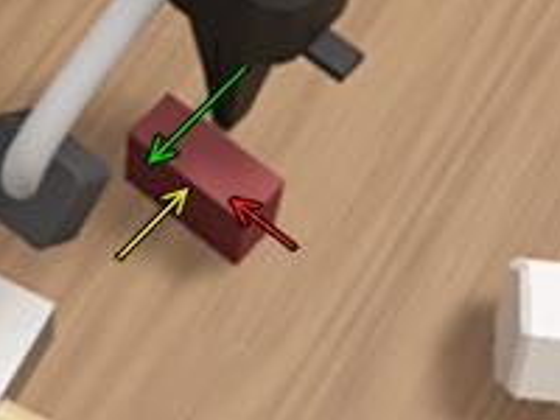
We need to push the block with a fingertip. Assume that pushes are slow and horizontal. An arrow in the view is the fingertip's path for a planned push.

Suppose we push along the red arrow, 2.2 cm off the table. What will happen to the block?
It slides along with almost no turn.
